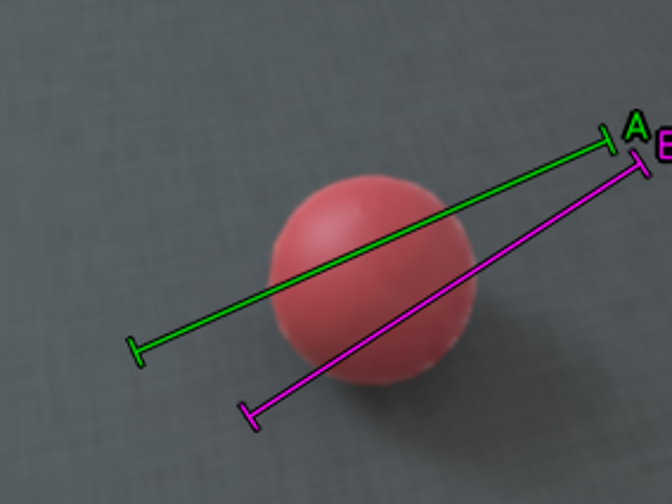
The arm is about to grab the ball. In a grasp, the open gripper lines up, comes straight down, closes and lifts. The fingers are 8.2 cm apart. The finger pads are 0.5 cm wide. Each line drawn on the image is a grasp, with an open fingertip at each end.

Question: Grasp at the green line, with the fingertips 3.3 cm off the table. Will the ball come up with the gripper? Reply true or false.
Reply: false
